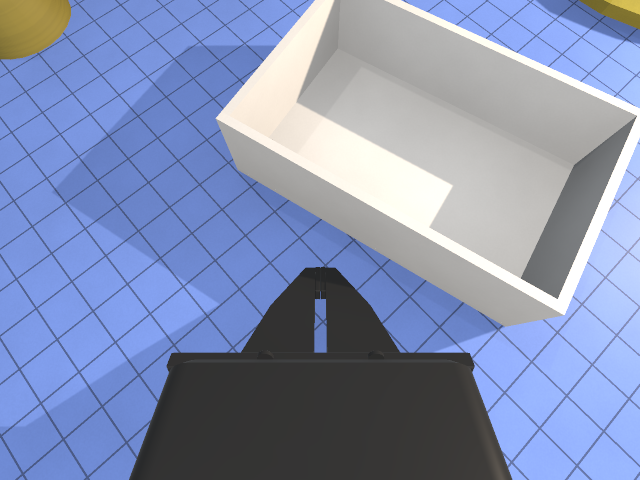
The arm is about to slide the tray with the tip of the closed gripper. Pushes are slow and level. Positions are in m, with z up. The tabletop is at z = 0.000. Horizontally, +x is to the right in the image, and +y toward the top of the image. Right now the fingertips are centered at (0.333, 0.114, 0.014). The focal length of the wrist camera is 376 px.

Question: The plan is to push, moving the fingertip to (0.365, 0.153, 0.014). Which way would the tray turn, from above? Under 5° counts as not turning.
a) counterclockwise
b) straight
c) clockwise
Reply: b

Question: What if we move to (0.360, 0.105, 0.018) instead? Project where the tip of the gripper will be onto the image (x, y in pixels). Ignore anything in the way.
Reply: (385, 289)

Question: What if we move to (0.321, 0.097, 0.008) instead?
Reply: (294, 311)
